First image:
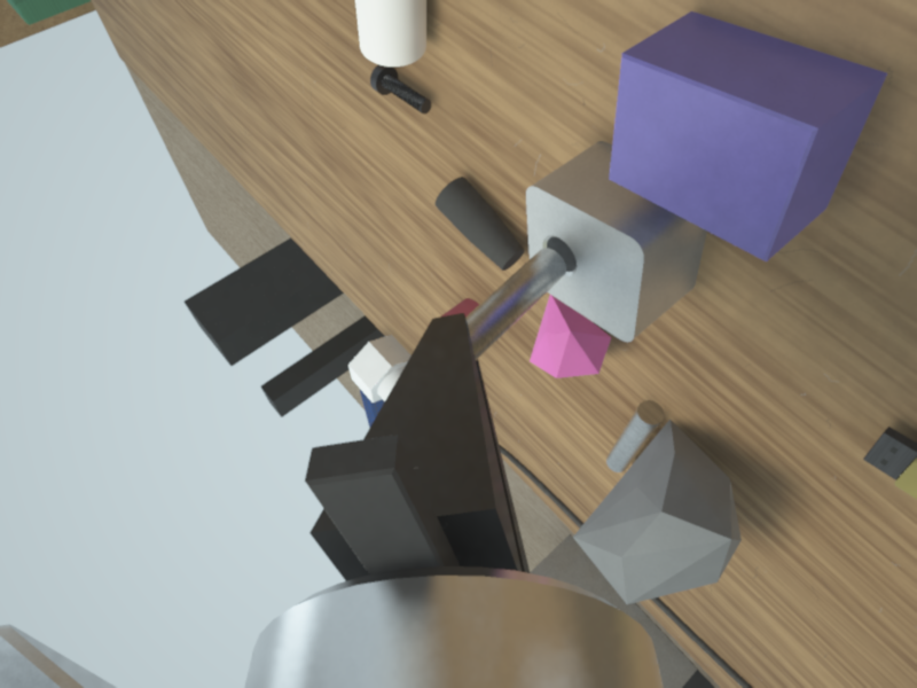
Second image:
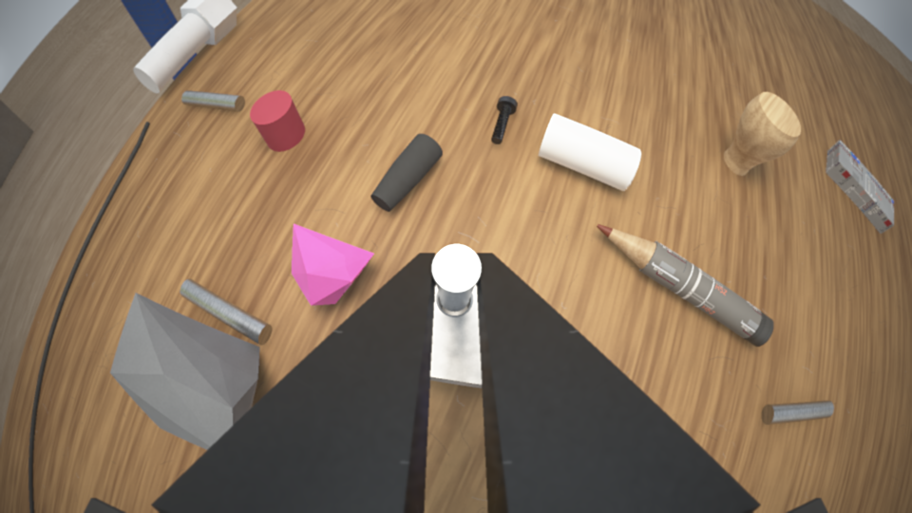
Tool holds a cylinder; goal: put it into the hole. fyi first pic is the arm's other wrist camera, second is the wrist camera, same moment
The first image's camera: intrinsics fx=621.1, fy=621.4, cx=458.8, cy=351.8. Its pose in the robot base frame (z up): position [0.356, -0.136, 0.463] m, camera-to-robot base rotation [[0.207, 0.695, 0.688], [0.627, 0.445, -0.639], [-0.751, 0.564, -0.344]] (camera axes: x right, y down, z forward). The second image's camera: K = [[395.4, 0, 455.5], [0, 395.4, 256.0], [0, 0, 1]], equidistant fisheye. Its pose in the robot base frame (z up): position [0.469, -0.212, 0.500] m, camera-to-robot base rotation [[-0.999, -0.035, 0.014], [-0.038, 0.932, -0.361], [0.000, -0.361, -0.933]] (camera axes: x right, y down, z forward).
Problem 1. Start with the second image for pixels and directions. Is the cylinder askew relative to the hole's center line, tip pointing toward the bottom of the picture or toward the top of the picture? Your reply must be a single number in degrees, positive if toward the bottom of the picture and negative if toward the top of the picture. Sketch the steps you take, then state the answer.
Tip at [454, 297]
50 mm back along its center line: [456, 271]
If it were straight, that would be at [453, 241]
The difference has a component of 29.6 px toward the bottom of the picture
At about 3.98 px/mm, that's 29.6 / 3.98 = 7.4 mm
Its back end leans asin(7.4 / 50) = 9° that way, so its tip points toward the top of the picture
Answer: -9
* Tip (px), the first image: [551, 263]
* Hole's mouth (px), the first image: [559, 256]
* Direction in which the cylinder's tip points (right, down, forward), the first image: [0.65, -0.61, 0.45]
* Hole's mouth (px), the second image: [454, 298]
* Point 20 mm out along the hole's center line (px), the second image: [454, 282]
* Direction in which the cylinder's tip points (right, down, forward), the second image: [-0.01, 0.22, 0.98]
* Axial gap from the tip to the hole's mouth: 3.9 mm
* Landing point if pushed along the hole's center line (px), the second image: [454, 299]
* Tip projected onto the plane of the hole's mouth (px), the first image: [560, 256]
